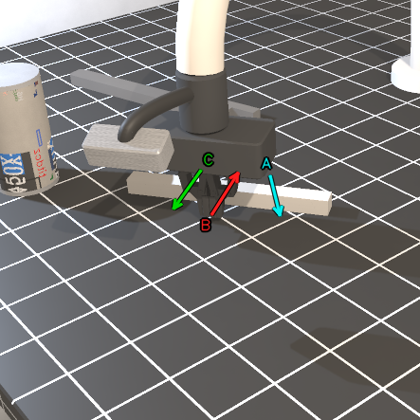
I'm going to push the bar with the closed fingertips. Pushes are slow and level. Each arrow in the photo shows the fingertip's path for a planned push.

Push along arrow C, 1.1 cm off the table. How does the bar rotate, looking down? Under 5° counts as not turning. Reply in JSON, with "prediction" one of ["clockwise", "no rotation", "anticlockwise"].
{"prediction": "anticlockwise"}
